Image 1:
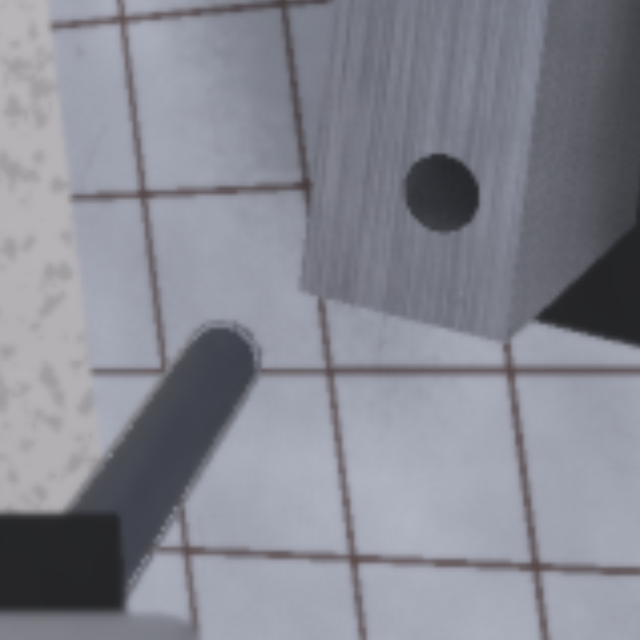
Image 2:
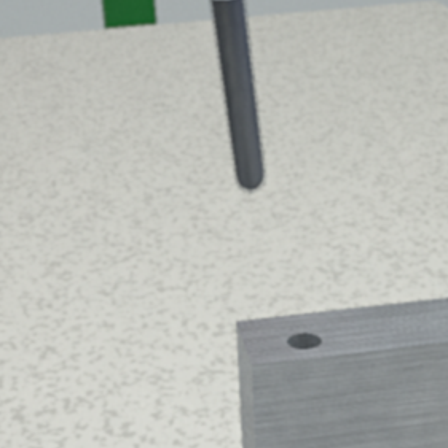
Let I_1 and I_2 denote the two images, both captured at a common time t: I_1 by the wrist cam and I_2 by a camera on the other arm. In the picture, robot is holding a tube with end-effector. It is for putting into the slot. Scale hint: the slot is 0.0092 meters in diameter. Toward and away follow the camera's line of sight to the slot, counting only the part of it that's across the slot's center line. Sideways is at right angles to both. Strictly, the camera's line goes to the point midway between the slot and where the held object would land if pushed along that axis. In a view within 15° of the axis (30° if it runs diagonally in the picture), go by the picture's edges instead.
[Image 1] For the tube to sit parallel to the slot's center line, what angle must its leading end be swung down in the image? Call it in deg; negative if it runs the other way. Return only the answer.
+11

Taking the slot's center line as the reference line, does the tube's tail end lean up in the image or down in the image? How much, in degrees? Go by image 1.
down, 11°

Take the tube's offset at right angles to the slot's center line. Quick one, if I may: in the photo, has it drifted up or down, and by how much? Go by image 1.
Down, 2.3 mm

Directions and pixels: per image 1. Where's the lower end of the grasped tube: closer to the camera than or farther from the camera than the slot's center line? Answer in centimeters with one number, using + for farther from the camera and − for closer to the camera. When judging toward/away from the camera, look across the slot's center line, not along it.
+1.39

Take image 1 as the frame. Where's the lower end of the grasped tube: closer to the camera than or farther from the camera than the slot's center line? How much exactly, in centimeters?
farther, 1.39 cm
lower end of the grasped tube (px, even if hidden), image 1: (231, 346)
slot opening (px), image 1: (441, 193)
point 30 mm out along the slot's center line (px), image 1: (357, 242)
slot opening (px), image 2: (304, 341)
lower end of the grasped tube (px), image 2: (252, 190)
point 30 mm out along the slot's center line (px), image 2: (303, 234)
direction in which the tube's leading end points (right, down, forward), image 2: [0.13, 0.75, 0.65]
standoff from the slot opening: 3.92 cm
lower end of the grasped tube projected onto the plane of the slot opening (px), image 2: (257, 330)
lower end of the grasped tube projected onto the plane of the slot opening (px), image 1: (359, 266)

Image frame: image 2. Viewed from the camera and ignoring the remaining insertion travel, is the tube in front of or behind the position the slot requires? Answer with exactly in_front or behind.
behind

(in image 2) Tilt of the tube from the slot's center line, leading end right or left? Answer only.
right

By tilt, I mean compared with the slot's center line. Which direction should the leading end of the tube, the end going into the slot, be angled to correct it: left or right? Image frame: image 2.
left
